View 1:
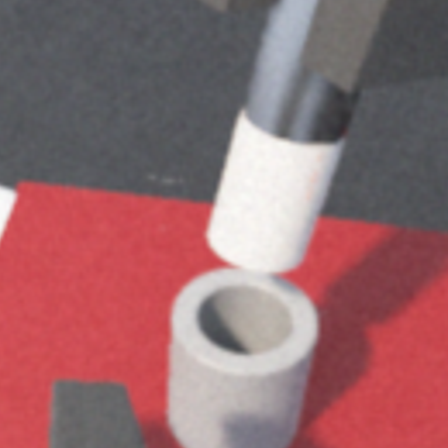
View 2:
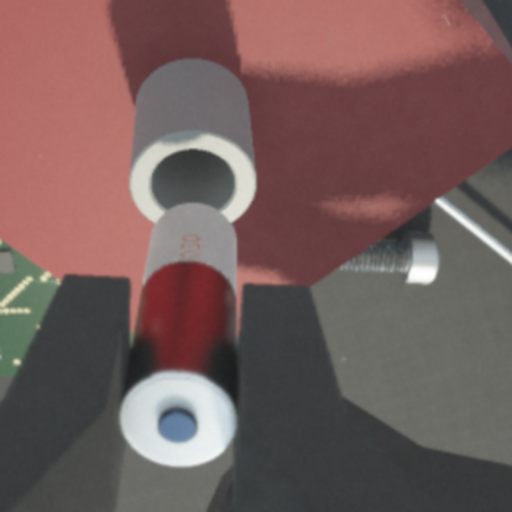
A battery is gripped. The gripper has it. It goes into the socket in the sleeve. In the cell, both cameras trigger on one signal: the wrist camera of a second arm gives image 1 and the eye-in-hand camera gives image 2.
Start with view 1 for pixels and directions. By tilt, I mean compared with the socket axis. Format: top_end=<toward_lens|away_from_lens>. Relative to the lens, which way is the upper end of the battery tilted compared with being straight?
top_end=away_from_lens
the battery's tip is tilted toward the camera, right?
yes
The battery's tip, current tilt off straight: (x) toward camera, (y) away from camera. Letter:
x
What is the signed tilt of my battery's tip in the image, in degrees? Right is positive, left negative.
-7.9°
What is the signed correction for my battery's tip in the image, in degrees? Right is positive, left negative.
7.9°
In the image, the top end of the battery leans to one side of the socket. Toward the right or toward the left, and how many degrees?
Toward the right, 7.9°
